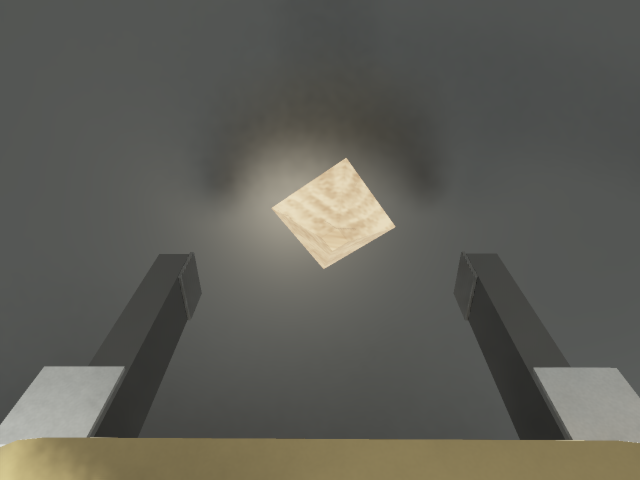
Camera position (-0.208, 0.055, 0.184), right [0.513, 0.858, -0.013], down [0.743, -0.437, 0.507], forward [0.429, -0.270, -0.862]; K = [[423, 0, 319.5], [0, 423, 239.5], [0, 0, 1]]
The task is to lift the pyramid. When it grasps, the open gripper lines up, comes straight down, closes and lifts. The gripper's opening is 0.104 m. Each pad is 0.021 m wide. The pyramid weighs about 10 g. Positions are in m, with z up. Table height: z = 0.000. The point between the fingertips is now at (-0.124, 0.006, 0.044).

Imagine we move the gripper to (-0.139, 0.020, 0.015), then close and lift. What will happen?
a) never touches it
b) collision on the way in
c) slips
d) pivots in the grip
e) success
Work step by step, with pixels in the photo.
Open fingertips: (219, 196) and (458, 195)
Their height above the table: 0.015 m
Way in: clear.
The fingers overlap it by 0.004 m from their tips.
They meet a corner or a slope.
That's too steep for friction to hold.
Answer: c
